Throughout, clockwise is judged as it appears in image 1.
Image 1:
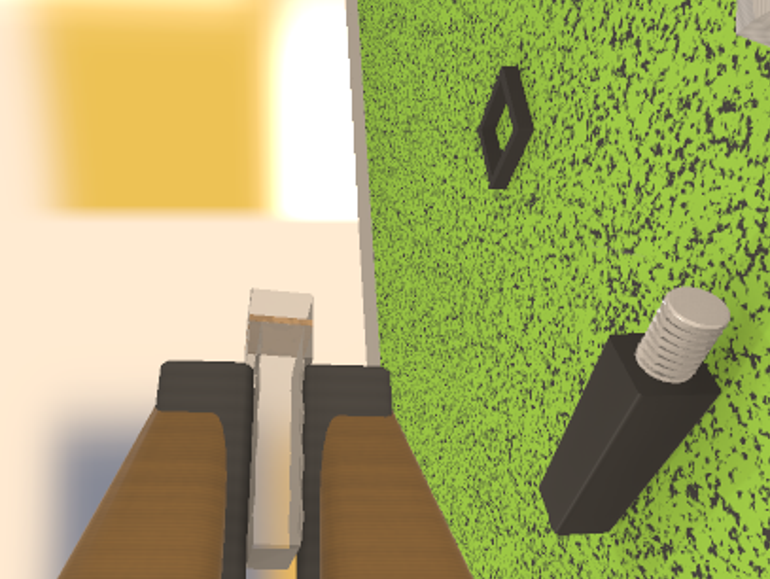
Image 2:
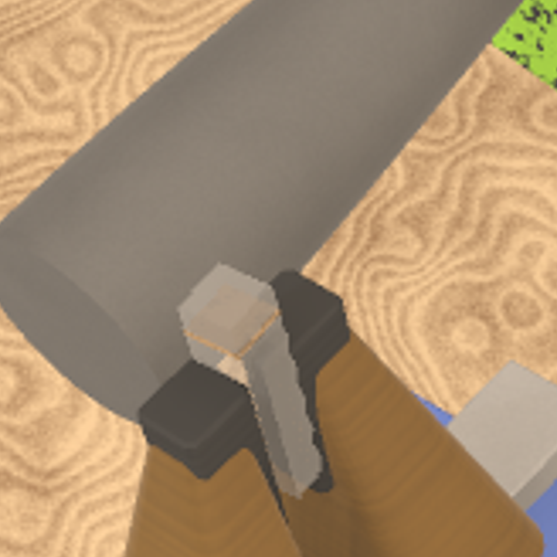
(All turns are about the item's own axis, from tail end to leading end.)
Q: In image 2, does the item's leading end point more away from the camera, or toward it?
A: toward
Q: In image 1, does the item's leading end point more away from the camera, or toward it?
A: away
